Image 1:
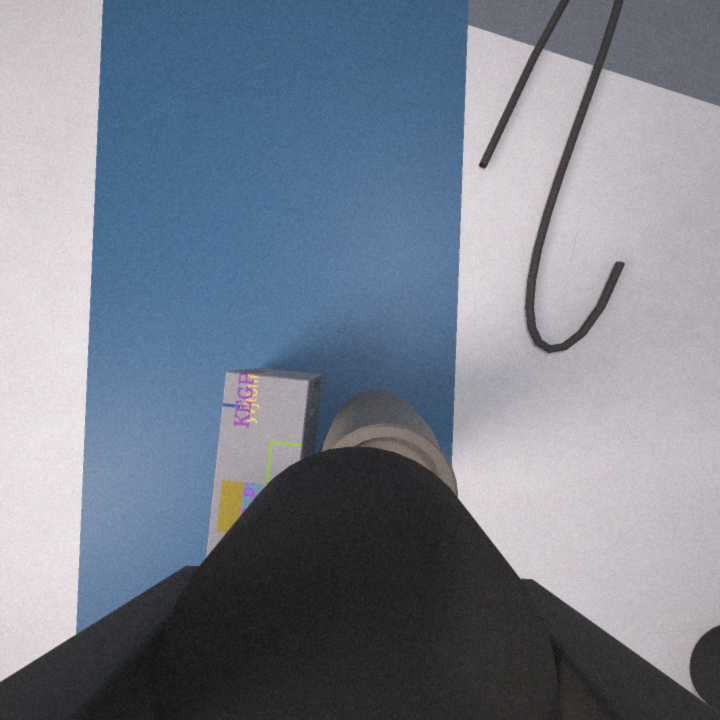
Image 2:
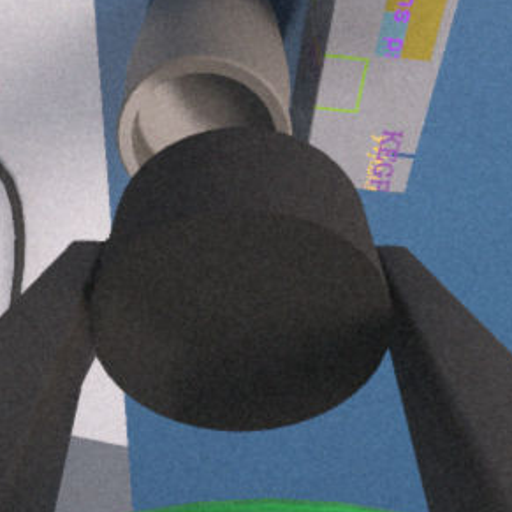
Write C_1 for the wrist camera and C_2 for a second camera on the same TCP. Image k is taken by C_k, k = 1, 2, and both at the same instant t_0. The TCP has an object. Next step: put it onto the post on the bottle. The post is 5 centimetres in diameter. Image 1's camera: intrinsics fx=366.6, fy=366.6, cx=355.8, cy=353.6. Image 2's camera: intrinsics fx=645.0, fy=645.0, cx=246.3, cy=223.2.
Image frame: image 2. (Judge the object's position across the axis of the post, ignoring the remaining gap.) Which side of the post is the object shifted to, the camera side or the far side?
The far side, 0.7 mm.
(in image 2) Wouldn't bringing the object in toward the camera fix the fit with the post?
Yes
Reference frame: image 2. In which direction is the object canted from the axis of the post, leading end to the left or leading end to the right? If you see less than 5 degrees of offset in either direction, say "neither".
neither
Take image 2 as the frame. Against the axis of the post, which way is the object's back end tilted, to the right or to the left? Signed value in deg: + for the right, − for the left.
-1
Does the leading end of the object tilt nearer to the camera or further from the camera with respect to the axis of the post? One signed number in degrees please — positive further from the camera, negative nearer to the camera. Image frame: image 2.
-2
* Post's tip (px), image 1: [386, 495]
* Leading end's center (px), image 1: [356, 574]
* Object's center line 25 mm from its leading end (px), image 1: [355, 667]
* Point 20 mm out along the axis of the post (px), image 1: [390, 521]
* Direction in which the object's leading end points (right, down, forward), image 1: [0.01, 0.05, 1.00]
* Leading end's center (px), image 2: [240, 239]
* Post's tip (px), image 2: [204, 142]
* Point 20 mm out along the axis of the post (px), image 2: [201, 176]
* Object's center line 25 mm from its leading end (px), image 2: [241, 317]
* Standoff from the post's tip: 47.8 mm
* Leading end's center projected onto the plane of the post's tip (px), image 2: [237, 146]
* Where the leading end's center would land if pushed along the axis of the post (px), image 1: [359, 492]
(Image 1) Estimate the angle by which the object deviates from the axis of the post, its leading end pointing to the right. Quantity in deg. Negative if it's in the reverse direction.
-1
